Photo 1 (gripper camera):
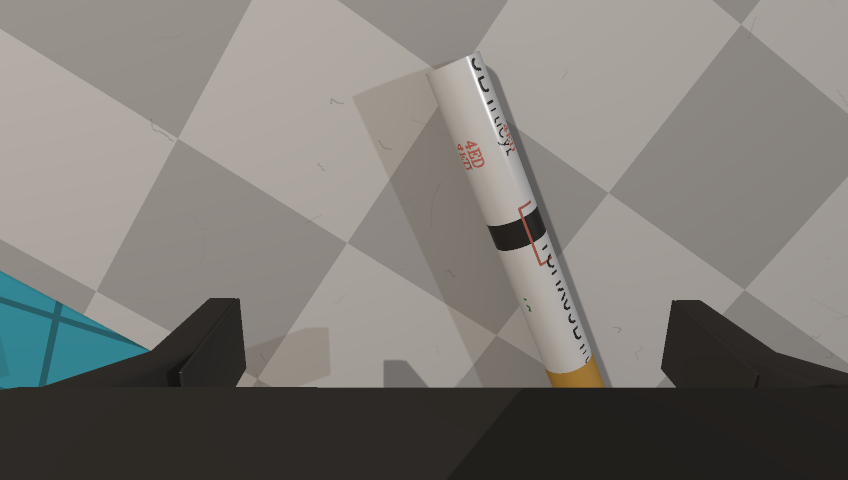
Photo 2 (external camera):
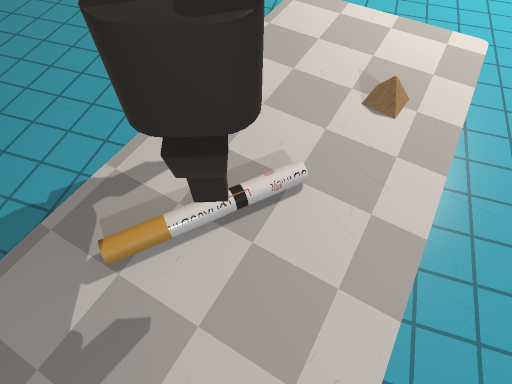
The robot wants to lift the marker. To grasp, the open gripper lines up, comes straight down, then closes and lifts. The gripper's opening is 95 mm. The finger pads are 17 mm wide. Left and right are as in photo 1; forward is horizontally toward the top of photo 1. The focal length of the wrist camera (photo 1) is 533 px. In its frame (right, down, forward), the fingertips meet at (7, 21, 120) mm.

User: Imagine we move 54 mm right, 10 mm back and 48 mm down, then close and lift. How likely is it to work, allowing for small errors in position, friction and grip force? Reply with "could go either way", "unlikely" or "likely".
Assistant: could go either way

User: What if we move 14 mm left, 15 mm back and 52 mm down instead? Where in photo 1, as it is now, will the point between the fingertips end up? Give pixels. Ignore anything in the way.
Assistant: (398, 302)

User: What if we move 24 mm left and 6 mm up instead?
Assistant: (347, 348)

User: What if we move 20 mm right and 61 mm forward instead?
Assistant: (566, 46)
